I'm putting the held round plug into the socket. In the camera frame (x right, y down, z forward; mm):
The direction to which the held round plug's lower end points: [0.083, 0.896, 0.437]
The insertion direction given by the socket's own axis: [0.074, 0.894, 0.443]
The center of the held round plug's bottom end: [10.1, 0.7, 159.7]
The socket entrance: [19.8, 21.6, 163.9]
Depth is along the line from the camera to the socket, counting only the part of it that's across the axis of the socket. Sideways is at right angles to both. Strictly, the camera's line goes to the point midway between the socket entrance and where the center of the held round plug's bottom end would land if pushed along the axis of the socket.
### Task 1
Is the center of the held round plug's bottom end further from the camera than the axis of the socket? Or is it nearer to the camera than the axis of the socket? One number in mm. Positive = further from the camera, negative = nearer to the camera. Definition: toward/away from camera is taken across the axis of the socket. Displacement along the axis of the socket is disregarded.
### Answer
5.0
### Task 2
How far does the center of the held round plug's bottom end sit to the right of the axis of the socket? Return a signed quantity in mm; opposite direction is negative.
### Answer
-8.5
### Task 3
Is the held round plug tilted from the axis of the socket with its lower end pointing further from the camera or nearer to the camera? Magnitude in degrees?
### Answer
0°
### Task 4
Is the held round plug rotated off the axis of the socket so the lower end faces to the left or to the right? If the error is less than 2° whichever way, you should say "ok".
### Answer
ok
